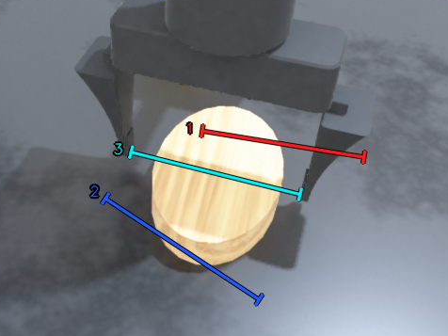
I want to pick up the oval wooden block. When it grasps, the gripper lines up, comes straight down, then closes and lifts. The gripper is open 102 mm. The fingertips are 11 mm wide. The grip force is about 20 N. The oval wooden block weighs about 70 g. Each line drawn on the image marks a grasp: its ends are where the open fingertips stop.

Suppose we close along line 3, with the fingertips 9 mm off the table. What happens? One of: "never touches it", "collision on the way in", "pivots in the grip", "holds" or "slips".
holds
